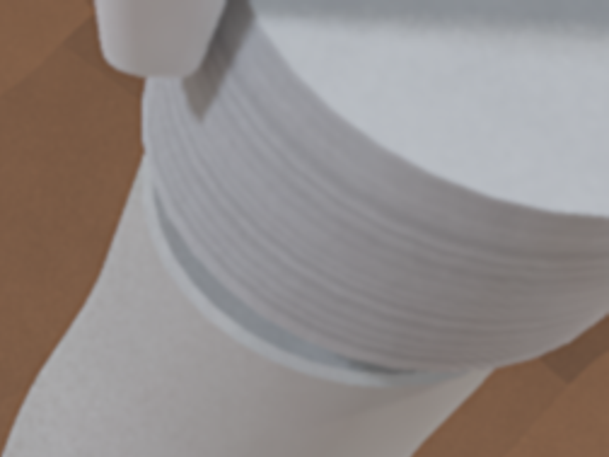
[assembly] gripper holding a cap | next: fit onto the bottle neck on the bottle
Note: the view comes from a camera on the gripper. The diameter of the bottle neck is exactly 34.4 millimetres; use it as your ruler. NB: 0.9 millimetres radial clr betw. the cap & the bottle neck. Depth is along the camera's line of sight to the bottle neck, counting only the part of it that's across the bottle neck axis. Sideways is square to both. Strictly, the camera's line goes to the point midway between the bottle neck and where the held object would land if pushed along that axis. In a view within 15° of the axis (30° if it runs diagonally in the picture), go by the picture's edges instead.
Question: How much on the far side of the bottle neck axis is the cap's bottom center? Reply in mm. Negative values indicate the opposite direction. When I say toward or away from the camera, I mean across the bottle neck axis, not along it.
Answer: -0.6
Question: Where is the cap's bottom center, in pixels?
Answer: (394, 146)
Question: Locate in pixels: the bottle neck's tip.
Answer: (355, 198)
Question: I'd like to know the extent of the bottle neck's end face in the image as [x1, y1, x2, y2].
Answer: [153, 43, 561, 374]
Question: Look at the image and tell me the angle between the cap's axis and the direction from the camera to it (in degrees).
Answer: 46°
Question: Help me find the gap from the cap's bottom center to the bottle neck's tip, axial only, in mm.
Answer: 6.8 mm
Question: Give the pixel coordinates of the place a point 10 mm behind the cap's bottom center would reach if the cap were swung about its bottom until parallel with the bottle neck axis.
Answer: (461, 42)
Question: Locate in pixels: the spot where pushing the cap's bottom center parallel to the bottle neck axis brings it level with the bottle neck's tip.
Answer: (357, 205)
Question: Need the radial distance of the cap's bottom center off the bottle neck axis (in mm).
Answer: 0.7 mm
